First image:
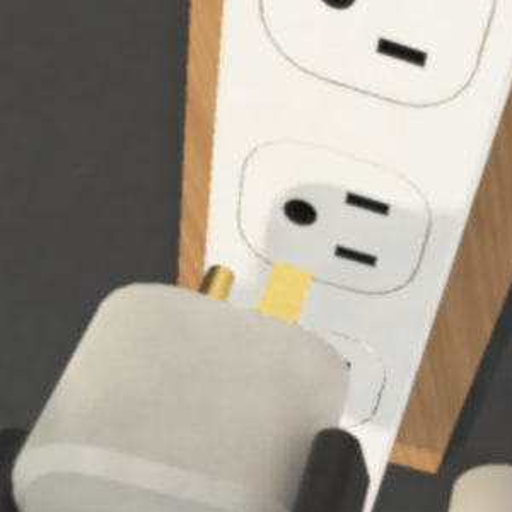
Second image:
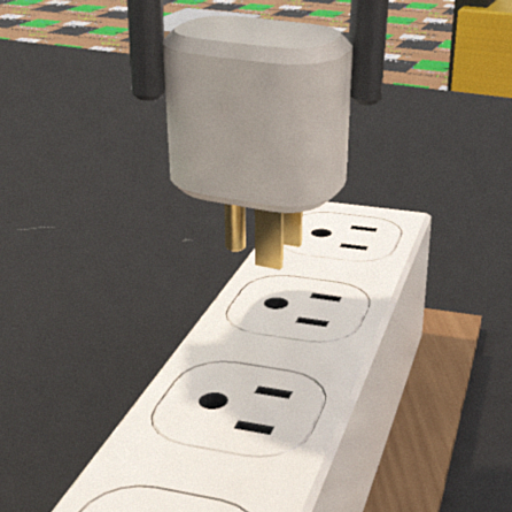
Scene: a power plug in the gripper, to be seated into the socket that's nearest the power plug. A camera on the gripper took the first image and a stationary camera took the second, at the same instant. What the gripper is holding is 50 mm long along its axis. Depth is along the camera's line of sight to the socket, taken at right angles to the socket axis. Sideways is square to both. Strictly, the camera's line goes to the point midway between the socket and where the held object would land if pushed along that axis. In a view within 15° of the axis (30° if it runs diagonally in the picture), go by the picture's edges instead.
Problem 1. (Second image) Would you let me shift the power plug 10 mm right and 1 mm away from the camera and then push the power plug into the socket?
Not yet. Twist the power plug 4 degrees counterclockwise, as seen from its tail end. Then make that move, and guide it straight in.
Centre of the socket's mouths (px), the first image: [333, 222]
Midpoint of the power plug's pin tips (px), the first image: [257, 284]
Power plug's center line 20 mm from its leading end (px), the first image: [222, 371]
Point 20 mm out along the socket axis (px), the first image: [304, 299]
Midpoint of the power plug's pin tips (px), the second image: [258, 252]
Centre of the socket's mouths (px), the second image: [299, 306]
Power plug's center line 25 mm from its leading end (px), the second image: [258, 149]
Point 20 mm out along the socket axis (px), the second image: [298, 231]
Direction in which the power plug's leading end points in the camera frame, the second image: [-0.03, 0.86, 0.51]
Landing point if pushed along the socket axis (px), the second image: [260, 309]
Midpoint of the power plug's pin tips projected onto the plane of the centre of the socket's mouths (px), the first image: [282, 225]
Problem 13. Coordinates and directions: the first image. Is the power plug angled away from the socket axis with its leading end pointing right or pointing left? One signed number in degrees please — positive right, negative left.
-1
